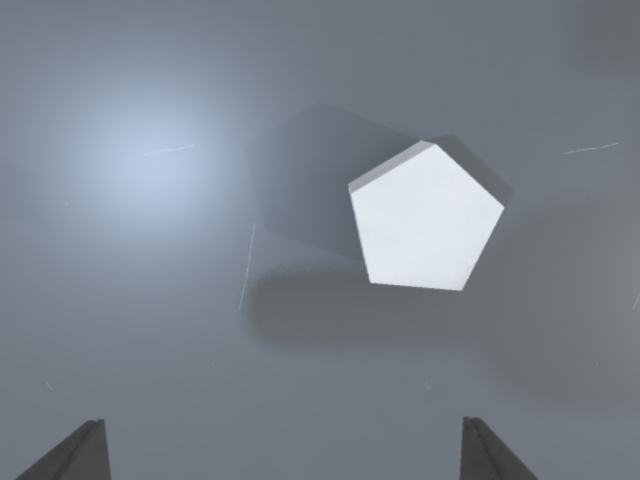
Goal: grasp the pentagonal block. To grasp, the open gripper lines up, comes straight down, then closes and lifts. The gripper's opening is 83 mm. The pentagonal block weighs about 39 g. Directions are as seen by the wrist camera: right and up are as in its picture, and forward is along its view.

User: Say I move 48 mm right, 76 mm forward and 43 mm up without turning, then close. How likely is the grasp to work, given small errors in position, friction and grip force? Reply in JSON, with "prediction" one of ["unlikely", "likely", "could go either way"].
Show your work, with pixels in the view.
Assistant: Open fingertips: (315, 258) and (533, 256)
Their height above the table: 4 mm
Way in: clear.
The fingers overlap it by 22 mm from their tips.
Width at the pads: 39 mm
Once gripped, the pads press on it about 20° from head-on.
Weight: about 39 g
Center of mass: (417, 217), 17 mm horizontally from the middle of where it's gripped
The pads can hold that.
Answer: {"prediction": "likely"}
